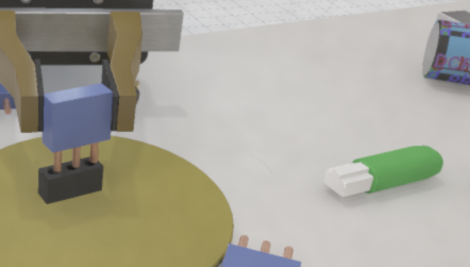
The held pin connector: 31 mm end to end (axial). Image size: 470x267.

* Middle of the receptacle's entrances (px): [71, 166]
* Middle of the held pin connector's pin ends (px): [75, 165]
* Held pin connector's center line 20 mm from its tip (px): [77, 119]
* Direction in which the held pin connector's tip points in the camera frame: [-0.03, 0.88, 0.47]
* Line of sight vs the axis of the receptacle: 57 degrees

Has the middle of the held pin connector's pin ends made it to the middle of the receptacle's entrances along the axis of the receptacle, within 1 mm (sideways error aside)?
Yes
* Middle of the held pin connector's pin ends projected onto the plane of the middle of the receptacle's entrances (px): [75, 165]
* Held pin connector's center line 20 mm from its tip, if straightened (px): [78, 120]

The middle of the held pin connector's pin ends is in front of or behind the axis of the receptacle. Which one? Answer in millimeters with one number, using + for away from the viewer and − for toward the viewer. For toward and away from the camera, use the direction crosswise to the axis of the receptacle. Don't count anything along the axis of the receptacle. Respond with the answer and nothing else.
0.9

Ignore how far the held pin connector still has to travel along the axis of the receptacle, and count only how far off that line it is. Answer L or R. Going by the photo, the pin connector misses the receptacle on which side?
R

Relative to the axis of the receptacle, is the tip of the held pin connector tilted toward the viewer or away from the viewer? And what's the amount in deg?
2 degrees toward

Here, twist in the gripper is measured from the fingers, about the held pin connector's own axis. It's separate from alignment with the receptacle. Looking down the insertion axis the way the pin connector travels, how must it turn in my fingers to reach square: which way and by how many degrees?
Clockwise, 22 degrees

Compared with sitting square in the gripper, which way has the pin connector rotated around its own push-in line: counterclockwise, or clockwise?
It has rotated counterclockwise, by 22 degrees.

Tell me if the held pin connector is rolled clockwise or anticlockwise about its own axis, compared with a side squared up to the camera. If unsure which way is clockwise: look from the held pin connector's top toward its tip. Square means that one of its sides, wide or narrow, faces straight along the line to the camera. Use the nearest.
Anticlockwise
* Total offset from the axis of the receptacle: 2.0 mm
